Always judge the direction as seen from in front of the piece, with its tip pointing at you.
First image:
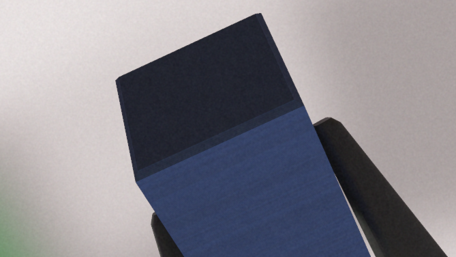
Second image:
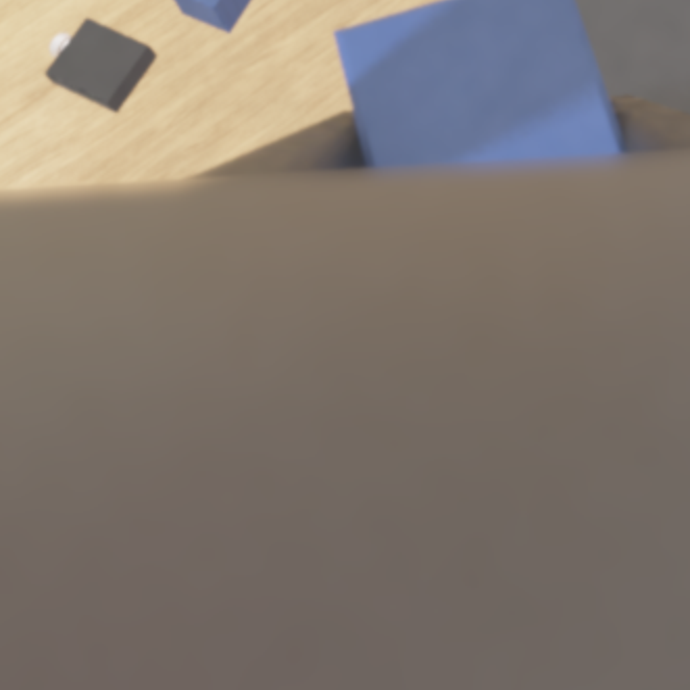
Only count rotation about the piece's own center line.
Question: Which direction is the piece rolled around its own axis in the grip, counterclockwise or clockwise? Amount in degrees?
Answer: 13° clockwise
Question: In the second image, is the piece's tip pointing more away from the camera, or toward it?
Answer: Away
